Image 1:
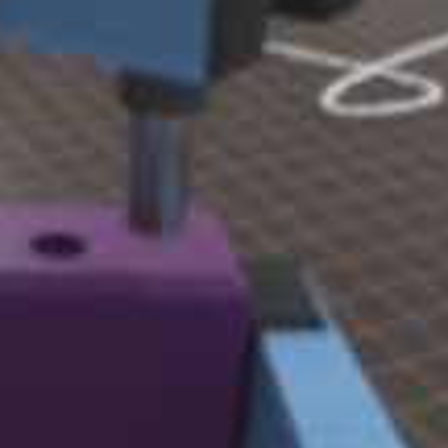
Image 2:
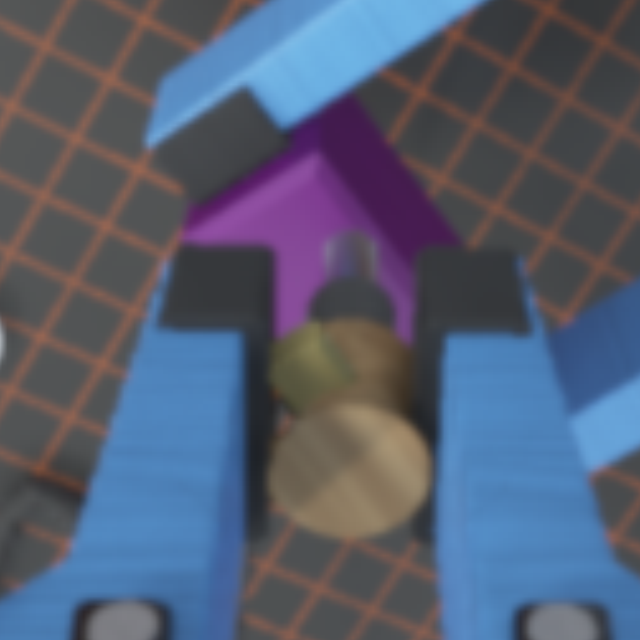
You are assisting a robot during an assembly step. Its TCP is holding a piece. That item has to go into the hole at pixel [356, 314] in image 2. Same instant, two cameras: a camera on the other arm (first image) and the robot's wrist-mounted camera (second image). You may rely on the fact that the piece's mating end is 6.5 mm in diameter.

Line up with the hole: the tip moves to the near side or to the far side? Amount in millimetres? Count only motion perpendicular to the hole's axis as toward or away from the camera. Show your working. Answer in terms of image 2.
Image 2: tip at (350, 253), hole at (356, 314)
Image 1: tip at (154, 226), hole at (58, 244)
Let g be the gap along the axis, d the offset away from image 2's camera, and s the offset to the right in image 2
s ≈ -0.7 mm
In image 2 it looks -7.4 mm out along the axis: 0.51 g + 0.86 d = -7.4
In image 1 it looks 2.4 mm out along the axis: 0.9 g + 0.22 d - 0.37 s = 2.4
Solving: g = 5.2 mm, d = -11.7 mm
Answer: Far side, 11.7 mm
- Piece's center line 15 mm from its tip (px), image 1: (163, 98)
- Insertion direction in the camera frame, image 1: [-0.02, 0.94, 0.35]
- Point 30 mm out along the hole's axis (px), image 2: (357, 457)
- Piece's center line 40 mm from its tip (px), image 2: (350, 453)
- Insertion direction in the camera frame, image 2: [-0.05, -0.38, 0.92]
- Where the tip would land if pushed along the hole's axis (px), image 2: (350, 232)
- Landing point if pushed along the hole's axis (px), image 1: (151, 270)
